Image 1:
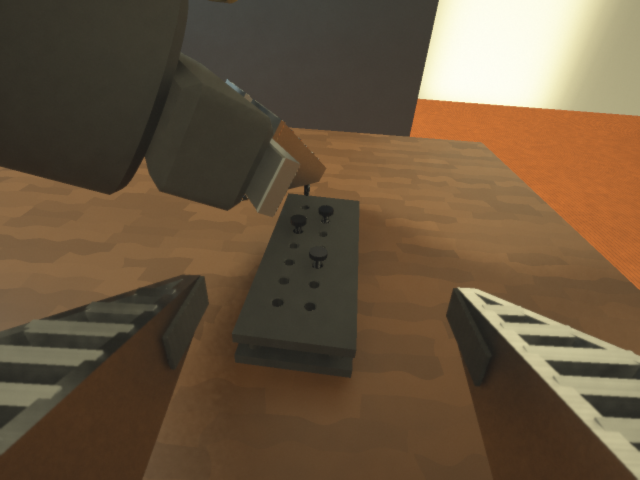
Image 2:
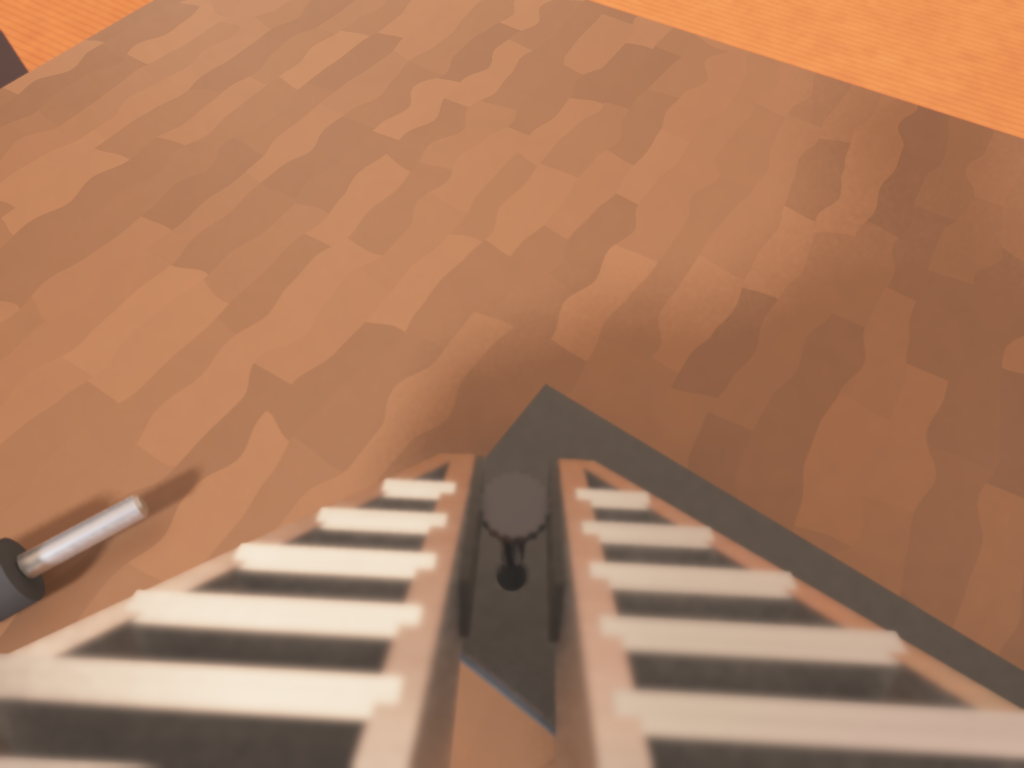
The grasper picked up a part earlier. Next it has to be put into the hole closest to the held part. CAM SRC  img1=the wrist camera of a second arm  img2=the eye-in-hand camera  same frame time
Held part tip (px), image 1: (306, 194)
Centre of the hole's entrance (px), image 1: (305, 207)
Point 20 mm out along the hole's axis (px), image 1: (306, 170)
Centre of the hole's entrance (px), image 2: (511, 575)
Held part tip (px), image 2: (512, 555)
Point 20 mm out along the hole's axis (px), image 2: (514, 522)
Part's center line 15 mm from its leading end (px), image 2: (514, 510)
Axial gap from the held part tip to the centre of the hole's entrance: 7 mm
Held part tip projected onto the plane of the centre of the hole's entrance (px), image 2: (511, 571)
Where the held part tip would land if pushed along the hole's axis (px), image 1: (306, 206)
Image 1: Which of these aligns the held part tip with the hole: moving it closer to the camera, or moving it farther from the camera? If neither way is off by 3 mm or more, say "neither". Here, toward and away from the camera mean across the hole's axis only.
neither
